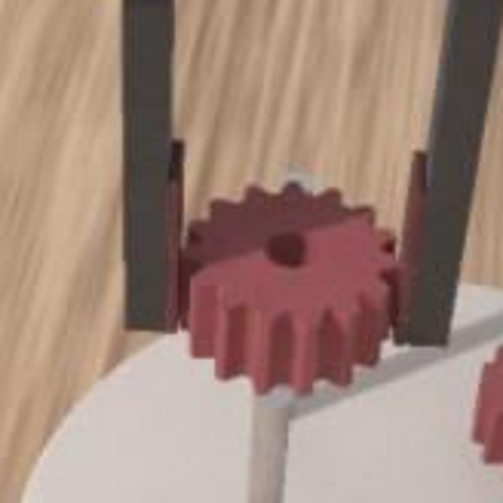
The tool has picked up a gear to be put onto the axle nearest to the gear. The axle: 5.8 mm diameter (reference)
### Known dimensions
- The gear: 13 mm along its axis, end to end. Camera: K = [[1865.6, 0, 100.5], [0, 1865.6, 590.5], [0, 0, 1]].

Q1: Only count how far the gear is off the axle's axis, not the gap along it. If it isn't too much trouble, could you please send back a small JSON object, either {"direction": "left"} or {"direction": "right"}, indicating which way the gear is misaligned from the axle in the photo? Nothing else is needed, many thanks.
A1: {"direction": "right"}
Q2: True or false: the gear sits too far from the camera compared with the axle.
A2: False
